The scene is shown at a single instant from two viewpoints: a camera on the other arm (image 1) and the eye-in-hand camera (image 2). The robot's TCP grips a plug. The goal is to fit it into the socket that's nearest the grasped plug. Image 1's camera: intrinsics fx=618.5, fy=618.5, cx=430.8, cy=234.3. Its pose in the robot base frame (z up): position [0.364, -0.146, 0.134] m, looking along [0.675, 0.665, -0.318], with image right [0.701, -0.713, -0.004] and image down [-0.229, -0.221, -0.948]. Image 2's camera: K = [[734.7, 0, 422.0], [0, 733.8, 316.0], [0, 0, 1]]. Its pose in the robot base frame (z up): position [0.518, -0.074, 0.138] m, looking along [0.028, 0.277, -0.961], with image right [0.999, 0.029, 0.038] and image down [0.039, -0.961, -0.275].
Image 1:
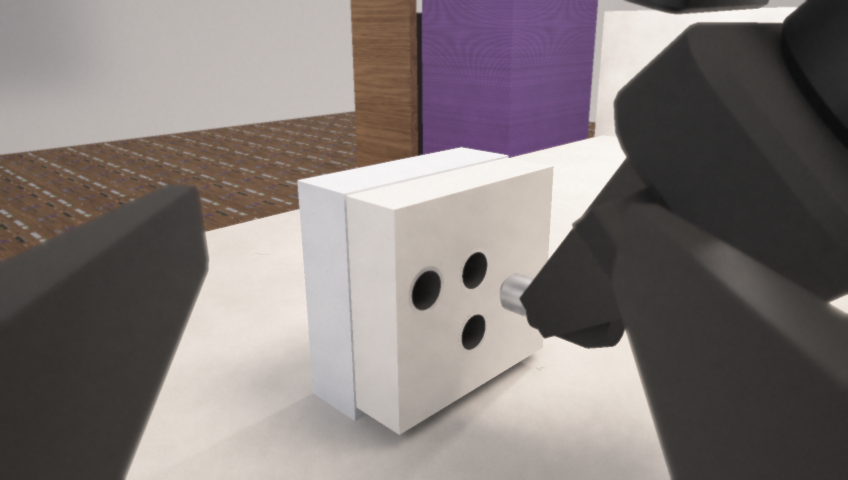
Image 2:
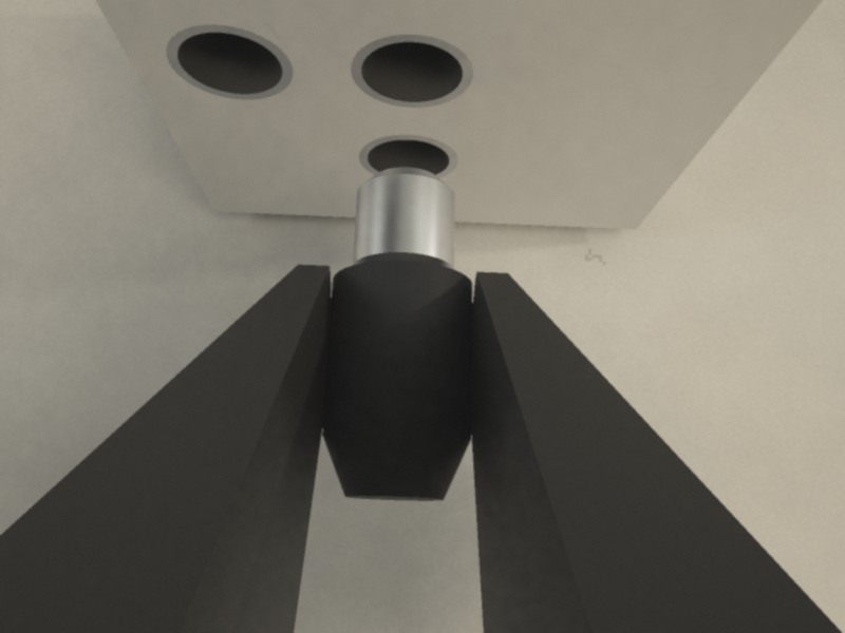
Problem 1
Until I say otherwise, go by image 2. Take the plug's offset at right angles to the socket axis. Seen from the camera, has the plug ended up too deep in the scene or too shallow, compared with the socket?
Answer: Too deep
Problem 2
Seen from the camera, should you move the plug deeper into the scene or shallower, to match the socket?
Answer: Shallower
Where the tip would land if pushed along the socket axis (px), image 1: (474, 278)
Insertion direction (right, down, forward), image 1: [-0.71, -0.22, 0.67]
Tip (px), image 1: (507, 289)
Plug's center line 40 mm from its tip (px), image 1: (616, 328)
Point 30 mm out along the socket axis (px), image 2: (403, 288)
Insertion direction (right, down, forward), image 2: [0.03, -0.96, 0.28]
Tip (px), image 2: (406, 183)
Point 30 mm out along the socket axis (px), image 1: (546, 295)
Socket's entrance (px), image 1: (474, 270)
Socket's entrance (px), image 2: (412, 73)
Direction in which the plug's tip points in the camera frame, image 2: [0.03, -0.96, 0.28]
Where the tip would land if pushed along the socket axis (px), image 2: (410, 85)
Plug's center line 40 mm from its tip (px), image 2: (394, 497)
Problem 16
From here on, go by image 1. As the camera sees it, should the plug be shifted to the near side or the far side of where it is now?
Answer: the near side
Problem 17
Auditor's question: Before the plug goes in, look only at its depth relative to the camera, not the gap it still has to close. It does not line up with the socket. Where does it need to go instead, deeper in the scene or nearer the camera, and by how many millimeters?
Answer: Nearer the camera, 1 mm
